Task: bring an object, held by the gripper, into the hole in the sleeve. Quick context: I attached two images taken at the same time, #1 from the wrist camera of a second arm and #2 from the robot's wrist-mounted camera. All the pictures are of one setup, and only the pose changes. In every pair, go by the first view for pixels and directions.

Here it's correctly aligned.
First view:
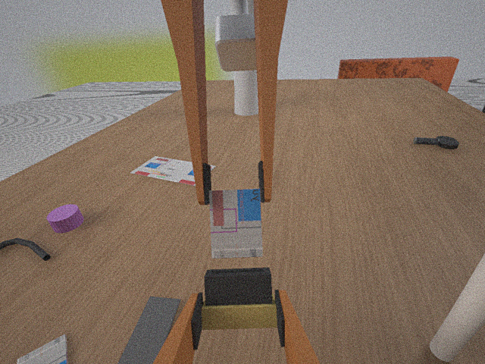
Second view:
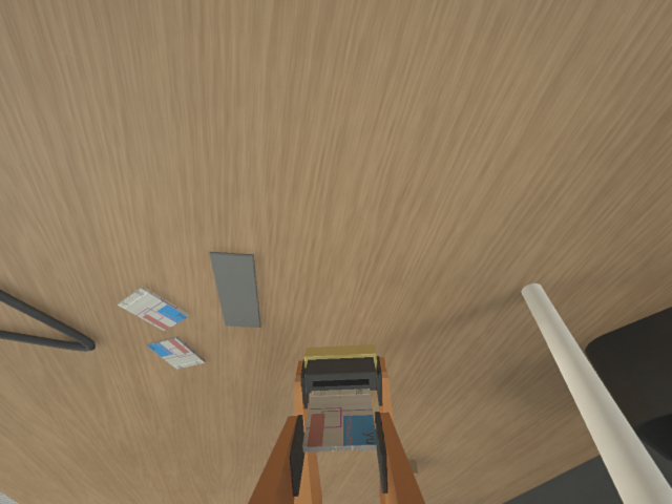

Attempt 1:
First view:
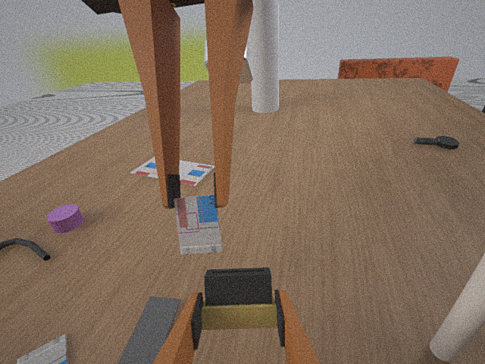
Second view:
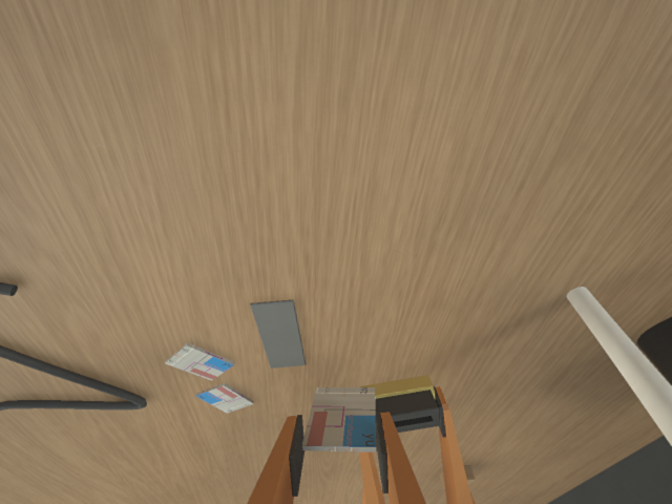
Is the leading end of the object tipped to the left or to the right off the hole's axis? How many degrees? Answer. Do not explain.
Right, 4 deg

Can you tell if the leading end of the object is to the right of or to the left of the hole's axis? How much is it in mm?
Left, 18.2 mm

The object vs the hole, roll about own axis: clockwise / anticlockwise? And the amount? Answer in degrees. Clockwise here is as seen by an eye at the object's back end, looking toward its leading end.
Clockwise, 8 deg

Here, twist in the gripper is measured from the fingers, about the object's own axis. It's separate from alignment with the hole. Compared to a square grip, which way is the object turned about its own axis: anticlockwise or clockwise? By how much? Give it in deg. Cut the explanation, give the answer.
0 deg

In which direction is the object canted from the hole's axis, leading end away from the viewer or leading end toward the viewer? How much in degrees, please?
Away, 1 deg

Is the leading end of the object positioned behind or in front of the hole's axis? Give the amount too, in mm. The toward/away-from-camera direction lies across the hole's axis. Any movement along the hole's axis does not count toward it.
Behind, 24.3 mm

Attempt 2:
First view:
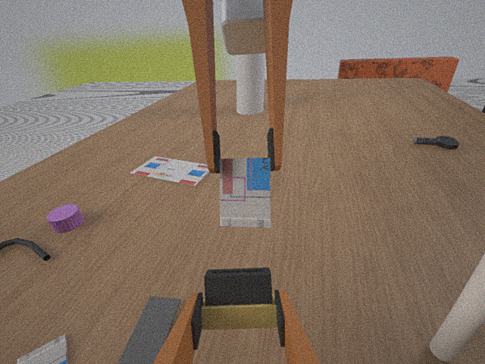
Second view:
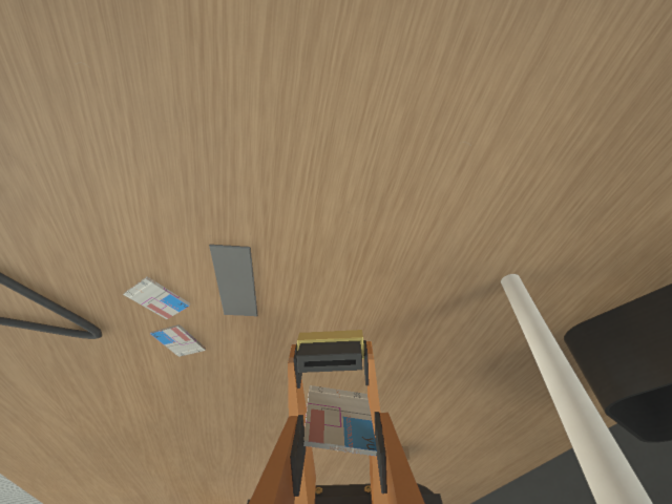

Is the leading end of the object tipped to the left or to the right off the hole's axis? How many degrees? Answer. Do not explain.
Left, 2 deg

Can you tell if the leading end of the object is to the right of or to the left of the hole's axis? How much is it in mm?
Right, 4.1 mm

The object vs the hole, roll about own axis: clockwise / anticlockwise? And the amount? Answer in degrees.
Clockwise, 13 deg

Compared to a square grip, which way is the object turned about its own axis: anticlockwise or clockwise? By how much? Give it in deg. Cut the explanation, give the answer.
Clockwise, 13 deg

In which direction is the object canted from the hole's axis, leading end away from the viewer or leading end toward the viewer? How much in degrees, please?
0 deg

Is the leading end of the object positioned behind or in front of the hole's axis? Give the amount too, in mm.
In front, 1.6 mm

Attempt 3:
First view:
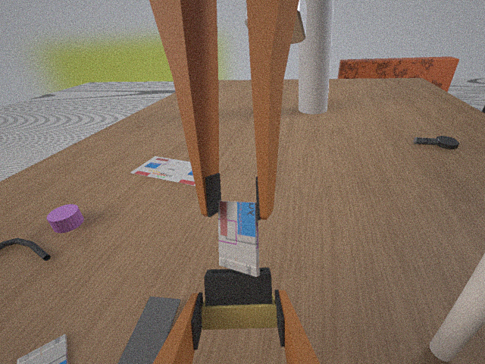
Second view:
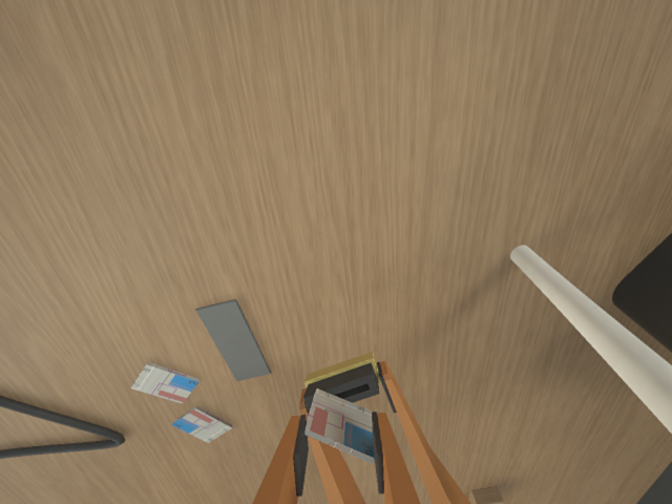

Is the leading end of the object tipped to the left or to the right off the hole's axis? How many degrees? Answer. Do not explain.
Left, 1 deg

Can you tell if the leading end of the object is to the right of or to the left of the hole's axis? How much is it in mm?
Right, 0.1 mm

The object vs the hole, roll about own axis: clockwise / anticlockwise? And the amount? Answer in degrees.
Clockwise, 42 deg

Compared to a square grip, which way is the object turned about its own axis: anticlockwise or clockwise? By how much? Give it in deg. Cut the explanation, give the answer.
Clockwise, 24 deg

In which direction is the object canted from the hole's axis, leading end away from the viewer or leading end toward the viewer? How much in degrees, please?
Toward, 1 deg

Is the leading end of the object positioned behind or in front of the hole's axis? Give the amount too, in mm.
In front, 2.0 mm

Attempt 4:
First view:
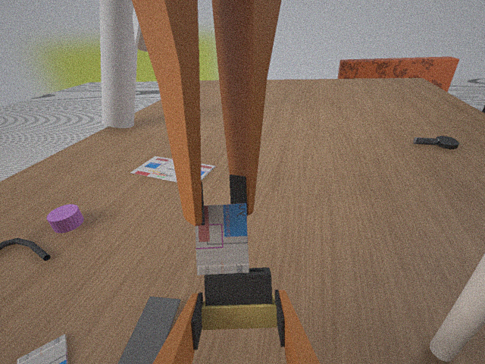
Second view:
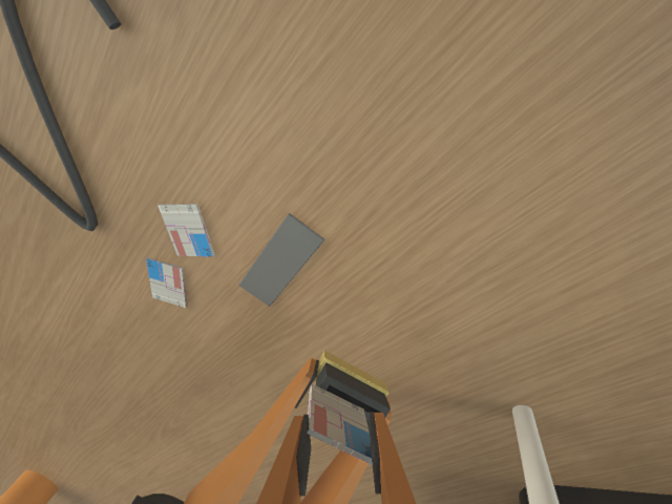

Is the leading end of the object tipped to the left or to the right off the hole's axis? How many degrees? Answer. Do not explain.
0 deg

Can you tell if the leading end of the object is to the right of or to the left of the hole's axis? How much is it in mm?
Left, 6.9 mm

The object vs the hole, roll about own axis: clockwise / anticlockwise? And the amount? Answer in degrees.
Anticlockwise, 2 deg

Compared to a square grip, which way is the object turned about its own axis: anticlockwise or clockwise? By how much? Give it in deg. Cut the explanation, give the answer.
Clockwise, 31 deg

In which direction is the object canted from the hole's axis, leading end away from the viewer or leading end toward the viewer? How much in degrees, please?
0 deg

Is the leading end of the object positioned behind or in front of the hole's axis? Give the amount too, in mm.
In front, 1.7 mm
